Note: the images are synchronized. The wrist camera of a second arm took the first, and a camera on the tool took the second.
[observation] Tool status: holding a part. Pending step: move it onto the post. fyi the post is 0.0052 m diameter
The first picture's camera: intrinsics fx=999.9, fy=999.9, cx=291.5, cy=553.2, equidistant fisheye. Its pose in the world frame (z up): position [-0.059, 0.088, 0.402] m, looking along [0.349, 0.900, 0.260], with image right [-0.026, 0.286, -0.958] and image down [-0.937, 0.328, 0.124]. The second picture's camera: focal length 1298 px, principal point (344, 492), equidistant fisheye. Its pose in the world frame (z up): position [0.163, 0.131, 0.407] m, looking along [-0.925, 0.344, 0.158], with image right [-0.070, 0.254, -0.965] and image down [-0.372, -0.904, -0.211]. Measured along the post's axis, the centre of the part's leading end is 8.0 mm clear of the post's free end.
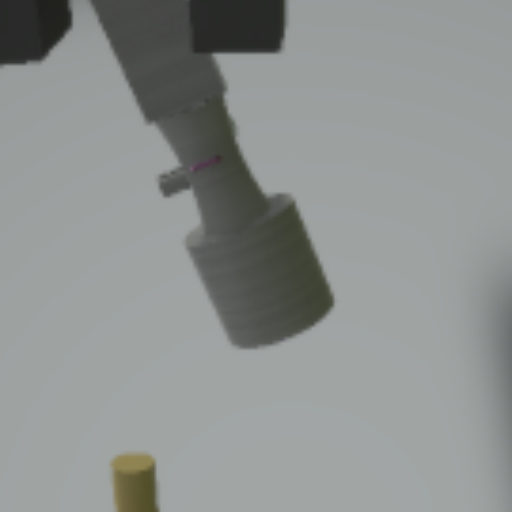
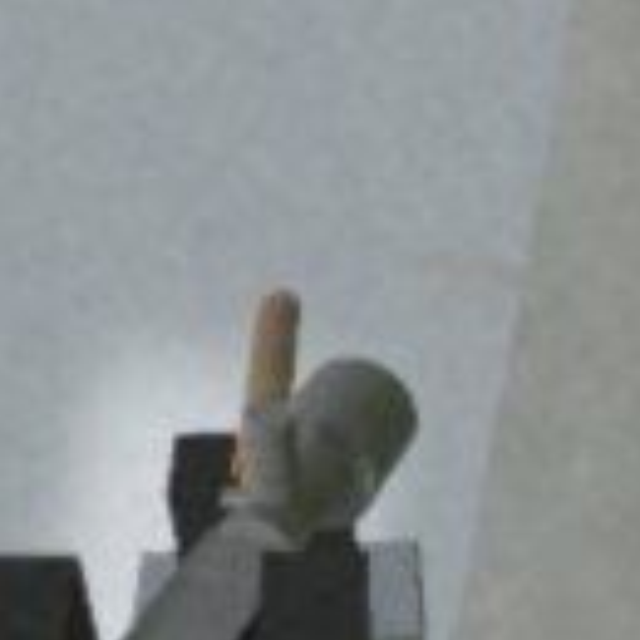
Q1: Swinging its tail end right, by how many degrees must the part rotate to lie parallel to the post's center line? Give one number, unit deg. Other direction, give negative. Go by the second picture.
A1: 21
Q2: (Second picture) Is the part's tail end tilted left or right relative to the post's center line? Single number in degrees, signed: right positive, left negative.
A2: -21
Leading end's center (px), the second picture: (360, 410)
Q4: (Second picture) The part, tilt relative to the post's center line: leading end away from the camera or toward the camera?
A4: Toward
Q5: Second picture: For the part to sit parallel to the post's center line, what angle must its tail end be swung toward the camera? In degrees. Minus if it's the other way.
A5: 6
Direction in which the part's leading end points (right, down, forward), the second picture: [0.36, -0.53, 0.77]
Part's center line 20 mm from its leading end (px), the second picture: (297, 494)
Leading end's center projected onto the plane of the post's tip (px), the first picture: (282, 375)
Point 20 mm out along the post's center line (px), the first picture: (120, 295)
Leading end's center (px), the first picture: (282, 320)
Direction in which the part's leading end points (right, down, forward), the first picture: [0.37, 0.77, 0.53]
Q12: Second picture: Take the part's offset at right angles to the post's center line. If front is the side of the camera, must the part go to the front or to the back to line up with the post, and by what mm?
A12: To the back, 28.8 mm.
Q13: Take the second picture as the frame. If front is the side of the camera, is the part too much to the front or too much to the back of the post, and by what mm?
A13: Too much to the front, 28.8 mm.
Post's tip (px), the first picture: (132, 461)
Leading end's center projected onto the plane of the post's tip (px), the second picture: (359, 382)
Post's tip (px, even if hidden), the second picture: (248, 561)
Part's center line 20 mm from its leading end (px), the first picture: (224, 188)
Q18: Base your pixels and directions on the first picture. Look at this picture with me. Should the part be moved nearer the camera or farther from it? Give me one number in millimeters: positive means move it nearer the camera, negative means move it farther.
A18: +25.3 mm
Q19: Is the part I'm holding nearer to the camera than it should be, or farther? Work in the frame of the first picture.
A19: It's farther than it should be.
